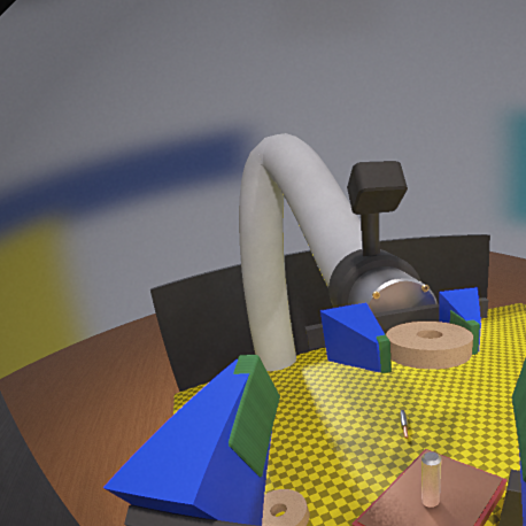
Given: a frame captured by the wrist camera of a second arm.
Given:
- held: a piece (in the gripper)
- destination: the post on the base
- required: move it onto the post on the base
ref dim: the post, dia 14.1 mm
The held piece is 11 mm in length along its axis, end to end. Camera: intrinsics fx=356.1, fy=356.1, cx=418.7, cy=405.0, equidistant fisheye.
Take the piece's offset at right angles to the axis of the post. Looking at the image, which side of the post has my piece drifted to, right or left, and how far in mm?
Left, 1.9 mm
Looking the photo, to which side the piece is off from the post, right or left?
Left
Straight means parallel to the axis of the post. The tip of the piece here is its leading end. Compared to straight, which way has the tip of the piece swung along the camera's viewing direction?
Toward the camera
